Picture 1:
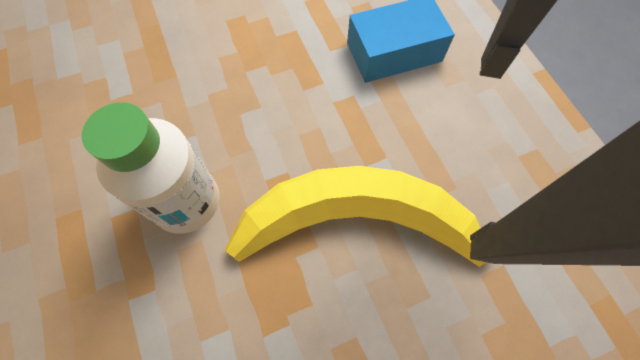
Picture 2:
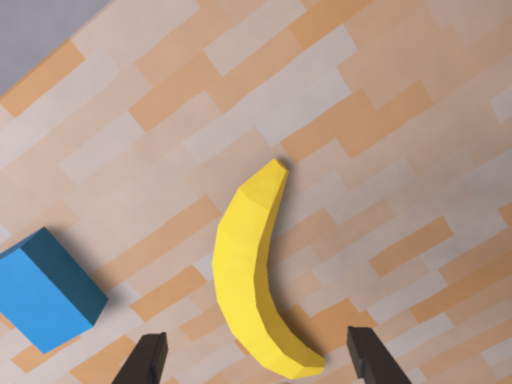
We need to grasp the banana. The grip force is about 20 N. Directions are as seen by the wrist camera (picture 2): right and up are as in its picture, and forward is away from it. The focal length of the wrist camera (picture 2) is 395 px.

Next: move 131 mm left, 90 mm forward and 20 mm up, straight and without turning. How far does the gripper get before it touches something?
About 129 mm

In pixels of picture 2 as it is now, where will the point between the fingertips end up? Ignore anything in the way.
(43, 251)

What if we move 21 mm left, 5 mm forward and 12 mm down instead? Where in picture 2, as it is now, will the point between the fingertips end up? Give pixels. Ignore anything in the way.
(204, 364)

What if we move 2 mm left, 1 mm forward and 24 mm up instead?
(252, 275)

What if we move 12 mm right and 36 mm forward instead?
(282, 309)

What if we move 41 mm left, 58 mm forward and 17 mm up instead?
(181, 265)

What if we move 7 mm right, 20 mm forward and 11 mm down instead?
(273, 346)

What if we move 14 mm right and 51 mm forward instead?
(283, 301)

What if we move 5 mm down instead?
(257, 350)
